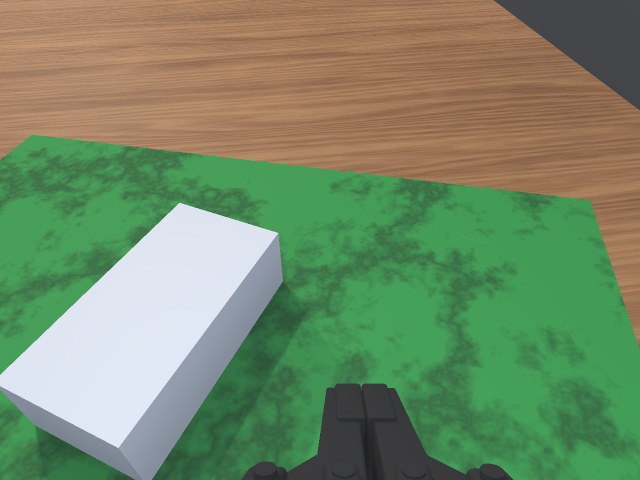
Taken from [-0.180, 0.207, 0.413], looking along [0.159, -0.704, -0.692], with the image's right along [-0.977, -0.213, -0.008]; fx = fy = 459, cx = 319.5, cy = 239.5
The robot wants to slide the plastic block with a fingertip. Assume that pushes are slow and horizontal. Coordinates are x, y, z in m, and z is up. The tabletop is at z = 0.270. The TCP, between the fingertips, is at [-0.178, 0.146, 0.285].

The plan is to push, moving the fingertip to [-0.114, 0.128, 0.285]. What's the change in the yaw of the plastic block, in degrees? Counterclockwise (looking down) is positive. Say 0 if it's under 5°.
0
